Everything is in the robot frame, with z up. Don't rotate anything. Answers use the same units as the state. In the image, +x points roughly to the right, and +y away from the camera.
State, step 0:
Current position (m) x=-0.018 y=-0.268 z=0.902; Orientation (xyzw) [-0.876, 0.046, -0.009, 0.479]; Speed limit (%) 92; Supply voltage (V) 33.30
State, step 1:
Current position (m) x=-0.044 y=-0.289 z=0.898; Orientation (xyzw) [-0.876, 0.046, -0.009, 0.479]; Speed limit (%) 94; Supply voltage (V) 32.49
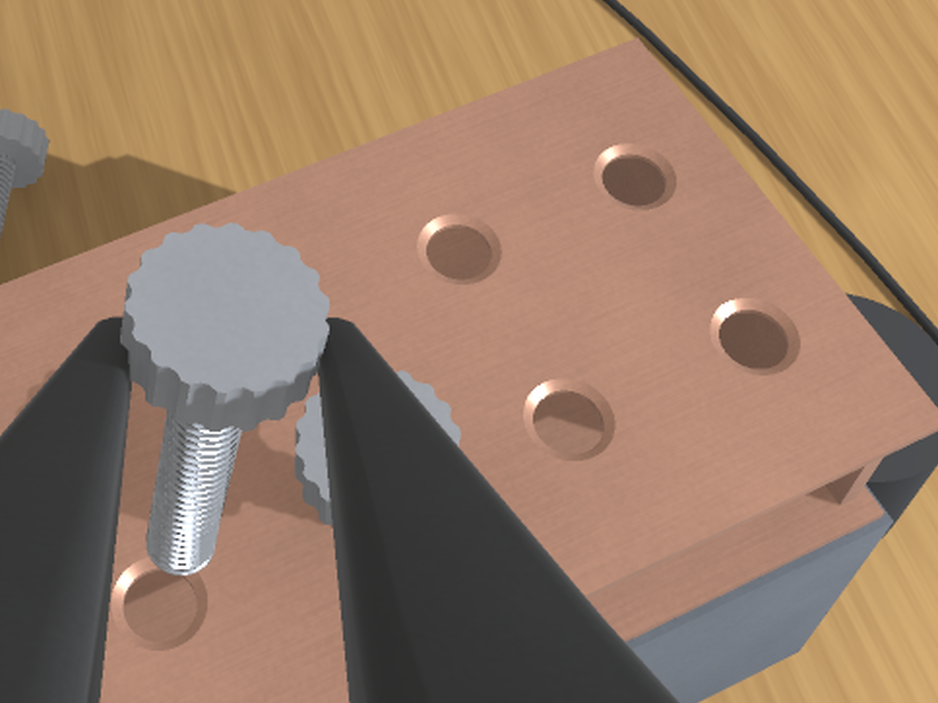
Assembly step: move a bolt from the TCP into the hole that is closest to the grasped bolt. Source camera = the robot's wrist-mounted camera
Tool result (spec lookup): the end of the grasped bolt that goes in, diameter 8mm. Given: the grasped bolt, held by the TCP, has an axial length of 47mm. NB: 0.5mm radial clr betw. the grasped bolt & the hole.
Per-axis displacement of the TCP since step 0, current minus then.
x=-0.026 y=-0.021 z=-0.004
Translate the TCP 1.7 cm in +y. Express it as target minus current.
x=0.000 y=0.017 z=0.000
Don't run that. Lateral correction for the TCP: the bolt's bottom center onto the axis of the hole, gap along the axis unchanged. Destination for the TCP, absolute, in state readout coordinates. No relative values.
x=-0.047 y=-0.290 z=0.898
